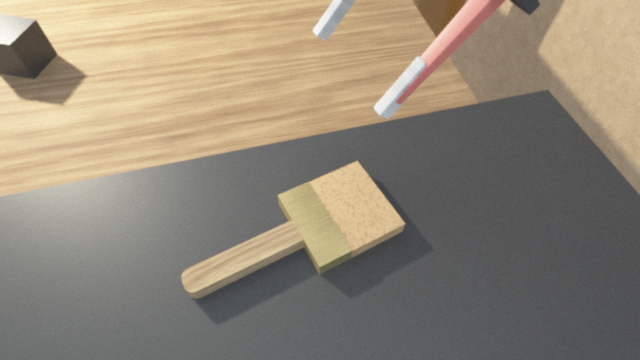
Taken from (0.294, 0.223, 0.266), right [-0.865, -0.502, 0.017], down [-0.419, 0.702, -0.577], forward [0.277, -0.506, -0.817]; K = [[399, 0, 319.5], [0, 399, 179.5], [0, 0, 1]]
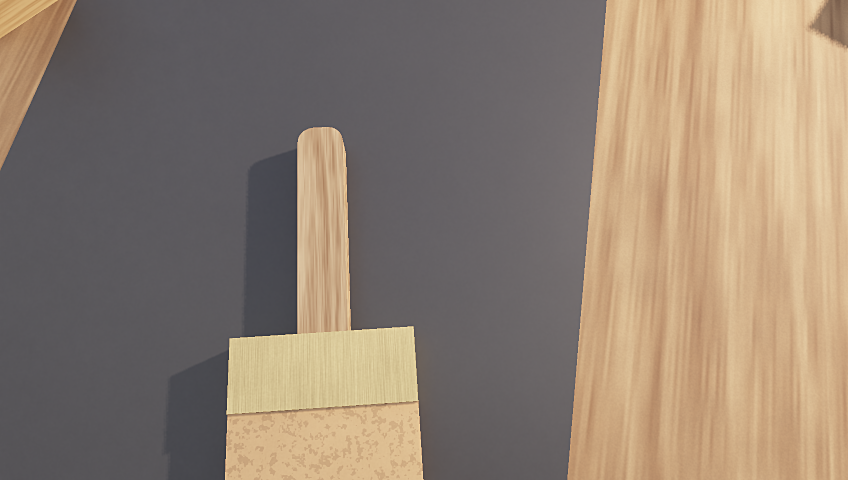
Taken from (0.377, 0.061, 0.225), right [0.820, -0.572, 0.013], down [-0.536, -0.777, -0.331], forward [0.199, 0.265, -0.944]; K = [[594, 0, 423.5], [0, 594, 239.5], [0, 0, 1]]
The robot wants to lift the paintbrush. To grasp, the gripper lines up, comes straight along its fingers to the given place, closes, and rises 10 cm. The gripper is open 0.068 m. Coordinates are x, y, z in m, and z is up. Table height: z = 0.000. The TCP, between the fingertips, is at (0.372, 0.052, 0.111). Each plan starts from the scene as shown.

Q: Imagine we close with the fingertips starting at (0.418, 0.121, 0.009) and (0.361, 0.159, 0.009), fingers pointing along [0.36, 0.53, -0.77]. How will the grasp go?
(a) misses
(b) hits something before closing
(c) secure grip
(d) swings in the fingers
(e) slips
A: c

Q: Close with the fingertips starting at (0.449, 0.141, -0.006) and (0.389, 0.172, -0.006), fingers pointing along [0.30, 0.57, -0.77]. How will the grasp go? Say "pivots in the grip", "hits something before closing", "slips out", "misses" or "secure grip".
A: hits something before closing

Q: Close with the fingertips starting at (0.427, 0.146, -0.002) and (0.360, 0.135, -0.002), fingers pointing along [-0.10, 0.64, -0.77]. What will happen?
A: A finger hits the paintbrush on the way in.

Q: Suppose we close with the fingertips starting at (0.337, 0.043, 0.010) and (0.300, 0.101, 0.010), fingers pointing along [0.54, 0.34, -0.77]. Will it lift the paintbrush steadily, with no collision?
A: No

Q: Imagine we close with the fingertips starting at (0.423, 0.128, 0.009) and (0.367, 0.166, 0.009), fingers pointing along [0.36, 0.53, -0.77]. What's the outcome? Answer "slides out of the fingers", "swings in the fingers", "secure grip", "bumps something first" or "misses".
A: secure grip

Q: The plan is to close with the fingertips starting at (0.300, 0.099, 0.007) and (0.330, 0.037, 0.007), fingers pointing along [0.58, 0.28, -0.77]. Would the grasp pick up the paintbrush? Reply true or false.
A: false

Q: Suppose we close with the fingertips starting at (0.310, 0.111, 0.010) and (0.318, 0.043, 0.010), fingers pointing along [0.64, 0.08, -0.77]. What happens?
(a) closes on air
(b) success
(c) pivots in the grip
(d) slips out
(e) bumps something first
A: d

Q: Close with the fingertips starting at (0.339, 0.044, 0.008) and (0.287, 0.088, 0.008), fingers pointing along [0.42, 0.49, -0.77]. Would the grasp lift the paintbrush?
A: No

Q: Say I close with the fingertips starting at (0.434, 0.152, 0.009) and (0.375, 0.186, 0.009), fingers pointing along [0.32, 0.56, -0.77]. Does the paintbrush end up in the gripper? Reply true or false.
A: true

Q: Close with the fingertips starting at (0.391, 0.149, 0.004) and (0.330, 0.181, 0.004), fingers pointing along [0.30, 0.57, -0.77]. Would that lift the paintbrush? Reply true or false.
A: false

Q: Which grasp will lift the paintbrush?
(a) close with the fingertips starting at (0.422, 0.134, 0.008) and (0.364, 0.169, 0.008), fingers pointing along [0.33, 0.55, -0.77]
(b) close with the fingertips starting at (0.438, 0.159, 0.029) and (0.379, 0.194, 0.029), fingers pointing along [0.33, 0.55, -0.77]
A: (a)

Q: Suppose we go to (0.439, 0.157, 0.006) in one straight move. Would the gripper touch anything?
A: Yes

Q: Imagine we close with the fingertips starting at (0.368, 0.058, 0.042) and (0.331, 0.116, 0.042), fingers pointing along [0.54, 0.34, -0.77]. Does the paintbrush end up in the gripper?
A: No.

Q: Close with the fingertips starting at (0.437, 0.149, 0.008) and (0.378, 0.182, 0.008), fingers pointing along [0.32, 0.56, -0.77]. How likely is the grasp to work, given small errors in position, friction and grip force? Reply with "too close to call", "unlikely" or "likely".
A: likely
